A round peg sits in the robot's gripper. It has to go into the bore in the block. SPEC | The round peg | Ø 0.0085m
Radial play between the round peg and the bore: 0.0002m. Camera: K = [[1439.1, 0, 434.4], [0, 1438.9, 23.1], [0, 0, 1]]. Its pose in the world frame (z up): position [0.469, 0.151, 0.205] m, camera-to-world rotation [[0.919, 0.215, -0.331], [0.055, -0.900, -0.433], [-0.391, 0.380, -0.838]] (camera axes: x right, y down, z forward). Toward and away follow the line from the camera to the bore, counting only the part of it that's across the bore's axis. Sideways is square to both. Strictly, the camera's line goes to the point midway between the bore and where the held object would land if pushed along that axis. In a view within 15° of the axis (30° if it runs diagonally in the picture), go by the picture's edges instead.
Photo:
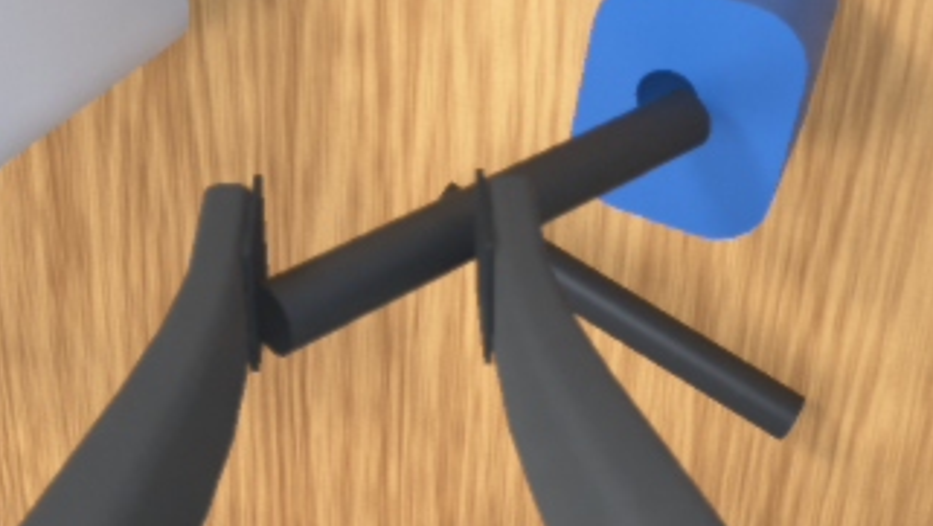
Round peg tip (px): [686, 118]
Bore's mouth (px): [666, 98]
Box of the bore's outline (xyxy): [635, 69, 698, 127]
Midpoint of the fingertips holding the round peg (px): [370, 228]
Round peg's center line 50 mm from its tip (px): [407, 253]
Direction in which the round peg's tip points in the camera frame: [0.75, -0.28, 0.60]
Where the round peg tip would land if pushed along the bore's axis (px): [691, 108]
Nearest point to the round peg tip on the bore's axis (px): [661, 107]
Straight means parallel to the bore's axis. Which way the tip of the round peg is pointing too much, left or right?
It points too much to the right.
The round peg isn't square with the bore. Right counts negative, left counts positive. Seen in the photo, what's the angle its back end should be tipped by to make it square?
-24°
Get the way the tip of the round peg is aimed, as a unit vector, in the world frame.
[0.44, 0.03, -0.90]
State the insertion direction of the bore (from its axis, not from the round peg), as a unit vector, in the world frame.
[0.00, 0.00, -1.00]
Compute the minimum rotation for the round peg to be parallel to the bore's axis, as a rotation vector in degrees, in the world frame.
[-2, 26, 0]
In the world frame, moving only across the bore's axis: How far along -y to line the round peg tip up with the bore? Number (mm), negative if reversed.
-1
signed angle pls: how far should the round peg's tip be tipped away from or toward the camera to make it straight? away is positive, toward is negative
+11°
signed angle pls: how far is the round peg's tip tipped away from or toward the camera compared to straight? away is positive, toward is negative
-11°
